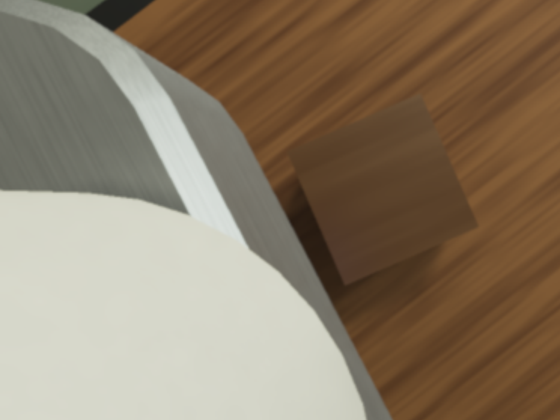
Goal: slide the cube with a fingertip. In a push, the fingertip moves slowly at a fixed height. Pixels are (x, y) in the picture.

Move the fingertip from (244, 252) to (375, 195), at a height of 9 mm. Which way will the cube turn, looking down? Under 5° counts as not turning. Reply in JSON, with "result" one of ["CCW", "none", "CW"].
{"result": "none"}
